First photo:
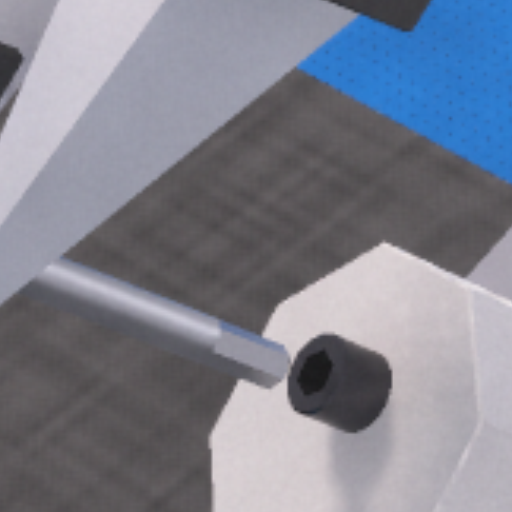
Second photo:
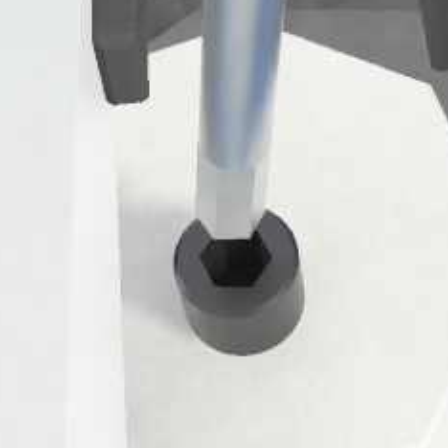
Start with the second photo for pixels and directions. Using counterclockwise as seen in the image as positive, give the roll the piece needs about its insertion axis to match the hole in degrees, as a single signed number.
-9
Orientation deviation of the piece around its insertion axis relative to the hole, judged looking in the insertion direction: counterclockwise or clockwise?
counterclockwise
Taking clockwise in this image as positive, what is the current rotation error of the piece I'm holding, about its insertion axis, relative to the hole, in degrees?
-9°
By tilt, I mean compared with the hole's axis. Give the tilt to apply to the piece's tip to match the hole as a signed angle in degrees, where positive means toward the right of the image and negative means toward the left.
+8°
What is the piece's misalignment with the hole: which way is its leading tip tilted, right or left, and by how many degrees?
Left, 8 degrees
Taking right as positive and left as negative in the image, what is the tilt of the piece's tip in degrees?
-8°
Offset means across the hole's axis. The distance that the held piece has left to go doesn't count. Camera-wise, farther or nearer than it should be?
Farther
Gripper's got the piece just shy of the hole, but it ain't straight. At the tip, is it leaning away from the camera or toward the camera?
Toward
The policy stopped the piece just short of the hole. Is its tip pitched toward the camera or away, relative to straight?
Its tip is pitched toward the camera.
